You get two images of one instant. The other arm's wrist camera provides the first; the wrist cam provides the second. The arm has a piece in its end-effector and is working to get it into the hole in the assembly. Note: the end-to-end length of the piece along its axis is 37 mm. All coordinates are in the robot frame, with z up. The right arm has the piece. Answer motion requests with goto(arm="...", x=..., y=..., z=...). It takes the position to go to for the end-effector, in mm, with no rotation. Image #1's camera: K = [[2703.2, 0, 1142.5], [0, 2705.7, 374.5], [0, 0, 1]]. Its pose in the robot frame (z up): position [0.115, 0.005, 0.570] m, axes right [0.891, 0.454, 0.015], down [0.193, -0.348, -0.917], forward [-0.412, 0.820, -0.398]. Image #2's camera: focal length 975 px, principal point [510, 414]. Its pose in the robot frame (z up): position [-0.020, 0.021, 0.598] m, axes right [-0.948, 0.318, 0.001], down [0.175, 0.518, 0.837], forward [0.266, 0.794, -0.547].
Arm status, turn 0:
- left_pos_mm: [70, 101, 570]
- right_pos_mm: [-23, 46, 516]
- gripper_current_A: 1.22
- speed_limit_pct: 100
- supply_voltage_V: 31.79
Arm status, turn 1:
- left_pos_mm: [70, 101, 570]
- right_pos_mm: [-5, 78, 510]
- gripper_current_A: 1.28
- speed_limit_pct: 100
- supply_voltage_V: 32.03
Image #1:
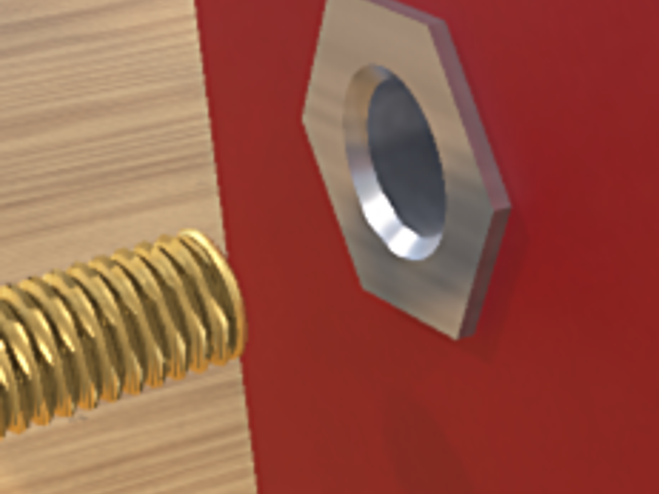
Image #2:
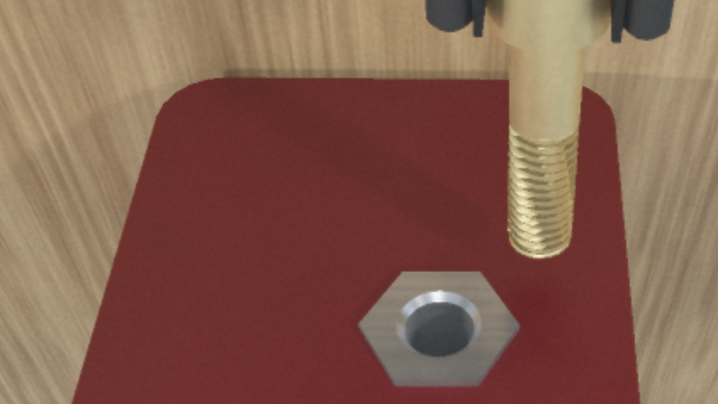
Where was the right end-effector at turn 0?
[-23, 46, 516]
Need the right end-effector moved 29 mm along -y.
goto(arm="right", x=-5, y=49, z=510)
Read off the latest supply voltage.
32.03 V
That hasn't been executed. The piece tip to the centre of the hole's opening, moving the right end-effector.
goto(arm="right", x=8, y=79, z=520)
